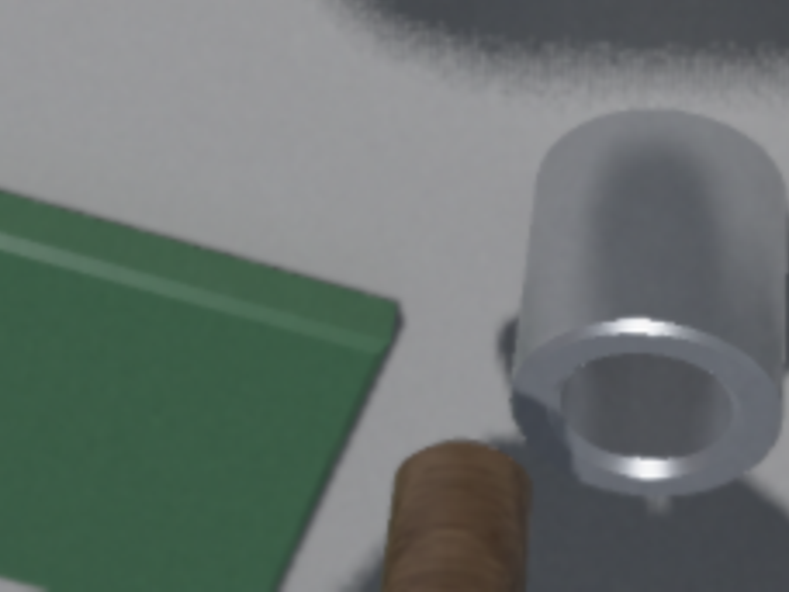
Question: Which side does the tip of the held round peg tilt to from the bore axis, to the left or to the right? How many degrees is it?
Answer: 2° left
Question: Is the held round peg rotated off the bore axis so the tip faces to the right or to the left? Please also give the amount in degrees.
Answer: 2° left
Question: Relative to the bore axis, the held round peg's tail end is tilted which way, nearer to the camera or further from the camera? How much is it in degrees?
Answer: 1° nearer
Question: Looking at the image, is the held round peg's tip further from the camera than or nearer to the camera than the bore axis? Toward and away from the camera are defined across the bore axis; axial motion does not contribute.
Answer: nearer
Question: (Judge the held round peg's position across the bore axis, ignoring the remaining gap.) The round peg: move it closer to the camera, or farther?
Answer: Farther
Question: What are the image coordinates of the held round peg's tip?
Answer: (465, 468)
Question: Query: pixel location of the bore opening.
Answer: (645, 416)
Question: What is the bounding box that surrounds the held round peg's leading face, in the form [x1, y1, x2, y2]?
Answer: [418, 438, 512, 497]
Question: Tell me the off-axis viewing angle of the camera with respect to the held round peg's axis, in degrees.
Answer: 54
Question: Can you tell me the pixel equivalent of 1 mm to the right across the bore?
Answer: 20.1
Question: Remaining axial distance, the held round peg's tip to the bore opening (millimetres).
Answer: 6.6 mm
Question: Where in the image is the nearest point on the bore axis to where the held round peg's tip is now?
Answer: (637, 532)
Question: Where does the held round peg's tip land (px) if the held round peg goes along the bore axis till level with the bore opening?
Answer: (481, 353)
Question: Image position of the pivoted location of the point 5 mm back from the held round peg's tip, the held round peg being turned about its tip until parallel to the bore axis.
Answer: (453, 562)
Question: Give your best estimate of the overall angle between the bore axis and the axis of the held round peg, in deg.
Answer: 2
